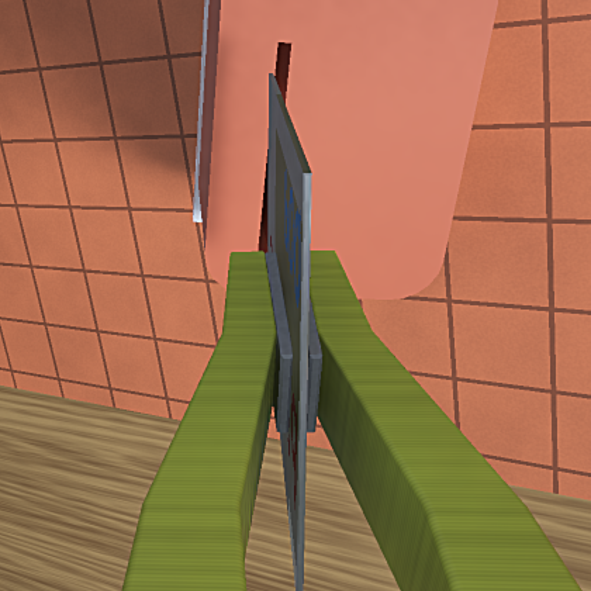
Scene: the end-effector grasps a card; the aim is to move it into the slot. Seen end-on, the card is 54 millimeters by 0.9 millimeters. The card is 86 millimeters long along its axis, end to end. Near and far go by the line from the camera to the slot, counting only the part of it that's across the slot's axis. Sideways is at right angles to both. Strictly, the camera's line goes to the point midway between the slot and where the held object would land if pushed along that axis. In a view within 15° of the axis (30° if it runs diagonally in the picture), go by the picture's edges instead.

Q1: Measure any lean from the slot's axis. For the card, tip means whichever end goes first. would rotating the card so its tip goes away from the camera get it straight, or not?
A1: no
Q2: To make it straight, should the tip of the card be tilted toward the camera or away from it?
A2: The tip should be tilted 10.4° toward the camera.
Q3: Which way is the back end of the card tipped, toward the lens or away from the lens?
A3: Toward the lens
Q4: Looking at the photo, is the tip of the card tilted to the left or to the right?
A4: To the right.
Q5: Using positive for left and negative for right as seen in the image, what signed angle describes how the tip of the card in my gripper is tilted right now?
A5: -1.6°
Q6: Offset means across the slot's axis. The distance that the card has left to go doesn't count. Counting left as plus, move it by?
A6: -4 mm
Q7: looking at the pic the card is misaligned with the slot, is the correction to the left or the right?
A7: to the right
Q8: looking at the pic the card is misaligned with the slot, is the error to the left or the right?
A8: to the left
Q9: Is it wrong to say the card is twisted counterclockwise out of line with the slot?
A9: No
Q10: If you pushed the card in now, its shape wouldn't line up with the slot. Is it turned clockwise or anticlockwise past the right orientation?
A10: It's turned anticlockwise past it.
